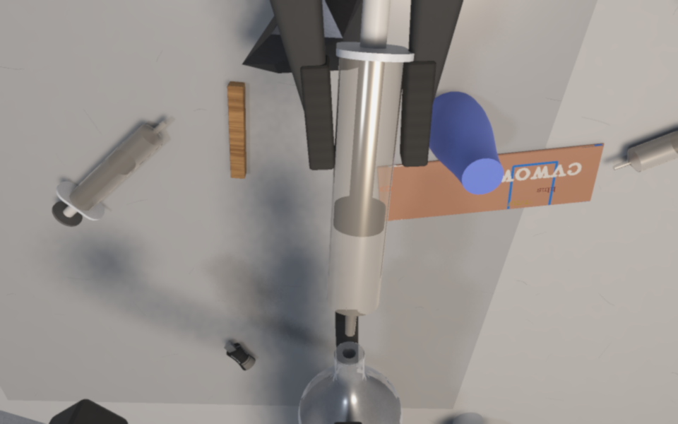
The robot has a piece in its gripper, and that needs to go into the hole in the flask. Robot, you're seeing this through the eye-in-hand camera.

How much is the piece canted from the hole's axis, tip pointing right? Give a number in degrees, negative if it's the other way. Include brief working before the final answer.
Tip at (349, 333)
50 mm back along its center line: (362, 180)
If it were straight, that would be at (347, 196)
The difference has a component of 15.3 px right
At about 3.93 px/mm, that's 15.3 / 3.93 = 3.9 mm
Its tail end leans asin(3.9 / 50) = 4° that way, so its tip points left
Final answer: -4
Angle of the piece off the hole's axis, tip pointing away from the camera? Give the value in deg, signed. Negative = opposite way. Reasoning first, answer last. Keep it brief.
If it were straight, the piece would be seen about 41° from end-on
It's seen about 51° from end-on
Its tail end leans 51 - 41 = 10° farther from the camera, so its tip points closer to the camera
Final answer: -10
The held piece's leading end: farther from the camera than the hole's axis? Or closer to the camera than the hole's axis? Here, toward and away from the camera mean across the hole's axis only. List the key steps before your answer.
Tip at (349, 333), hole at (349, 353)
Gap along the axis ≈ 4.7 mm
Pushed straight in, it lands at (350, 343)
Its miss has a component of 9.5 px farther from the camera
Scale that way ≈ 2.62 px/mm
Offset = 9.5 / 2.62 = 3.6 mm
Final answer: farther
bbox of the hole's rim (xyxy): [342, 347, 355, 358]
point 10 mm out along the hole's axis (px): (348, 330)
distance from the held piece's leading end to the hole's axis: 3.6 mm
